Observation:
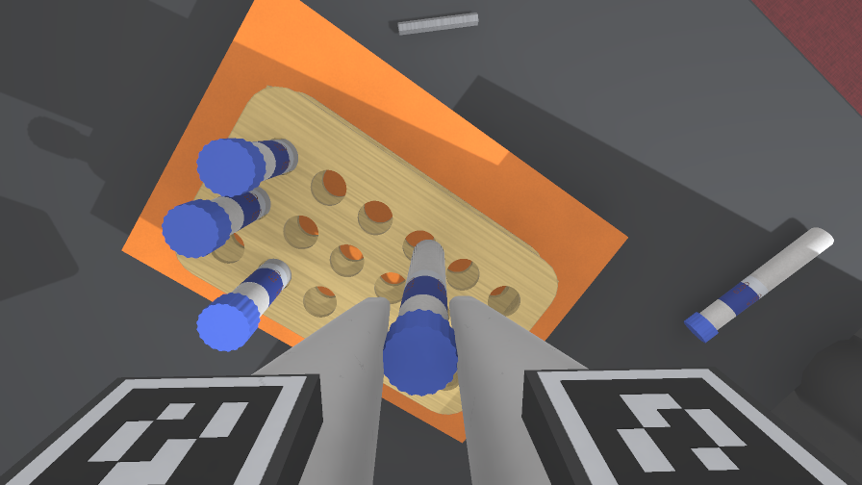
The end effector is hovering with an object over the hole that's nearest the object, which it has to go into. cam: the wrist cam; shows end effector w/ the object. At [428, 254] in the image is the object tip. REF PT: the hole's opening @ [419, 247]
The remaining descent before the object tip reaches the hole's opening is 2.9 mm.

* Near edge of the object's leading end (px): [427, 240]
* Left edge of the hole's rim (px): [402, 248]
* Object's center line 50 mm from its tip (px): [424, 308]
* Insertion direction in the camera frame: [-0.03, -0.26, 0.97]
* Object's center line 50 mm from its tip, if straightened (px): [434, 314]
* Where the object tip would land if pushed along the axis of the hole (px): [428, 251]

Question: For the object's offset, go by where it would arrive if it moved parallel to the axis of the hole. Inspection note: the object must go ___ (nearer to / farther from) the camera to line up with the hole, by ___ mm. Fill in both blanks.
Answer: Nearer to, 2 mm

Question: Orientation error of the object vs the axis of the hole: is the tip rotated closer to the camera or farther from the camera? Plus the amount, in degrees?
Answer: Farther, 2°

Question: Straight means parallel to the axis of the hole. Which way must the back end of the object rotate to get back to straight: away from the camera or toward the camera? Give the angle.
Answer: Away from the camera, 2°

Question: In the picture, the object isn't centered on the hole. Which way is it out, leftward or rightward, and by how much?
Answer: Rightward, 3 mm

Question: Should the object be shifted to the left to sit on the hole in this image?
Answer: Yes
